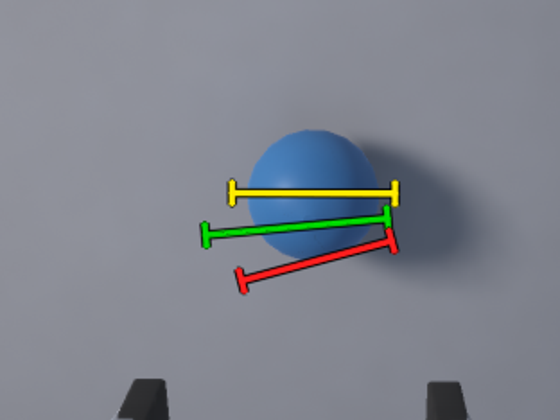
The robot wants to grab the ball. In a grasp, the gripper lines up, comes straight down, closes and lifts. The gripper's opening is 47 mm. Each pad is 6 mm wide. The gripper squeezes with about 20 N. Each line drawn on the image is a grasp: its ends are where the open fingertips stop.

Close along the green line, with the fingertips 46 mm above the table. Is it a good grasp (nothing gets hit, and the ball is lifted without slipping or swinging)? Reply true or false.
false
